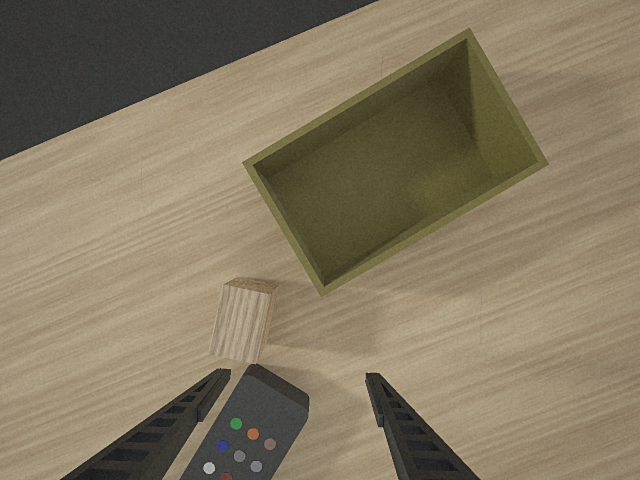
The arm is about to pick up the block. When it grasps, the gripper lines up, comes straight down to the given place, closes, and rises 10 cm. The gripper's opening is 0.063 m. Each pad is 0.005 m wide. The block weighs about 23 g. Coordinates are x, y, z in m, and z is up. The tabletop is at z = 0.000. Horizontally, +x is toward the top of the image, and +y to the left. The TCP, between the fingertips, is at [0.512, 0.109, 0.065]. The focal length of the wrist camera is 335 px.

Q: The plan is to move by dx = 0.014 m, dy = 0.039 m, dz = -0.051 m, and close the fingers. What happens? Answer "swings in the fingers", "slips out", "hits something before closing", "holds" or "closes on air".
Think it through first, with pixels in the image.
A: Open fingertips: [191, 316] and [292, 319]
Their height above the table: 0.014 m
Way in: clear.
The fingers overlap it by 0.021 m from their tips.
Width at the pads: 0.028 m
Once gripped, the pads press on it about 10° from head-on.
Weight: about 23 g
Center of mass: [246, 316], 0.002 m horizontally from the middle of where it's gripped
The pads can hold that.
Answer: holds

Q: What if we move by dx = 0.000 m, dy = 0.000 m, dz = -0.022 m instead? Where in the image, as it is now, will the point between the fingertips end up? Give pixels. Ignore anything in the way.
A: [301, 358]

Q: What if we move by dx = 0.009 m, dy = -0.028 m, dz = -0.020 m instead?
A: [353, 343]

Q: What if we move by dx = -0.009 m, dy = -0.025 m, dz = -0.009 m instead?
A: [348, 385]

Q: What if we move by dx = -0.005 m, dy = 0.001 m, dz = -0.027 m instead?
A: [300, 364]
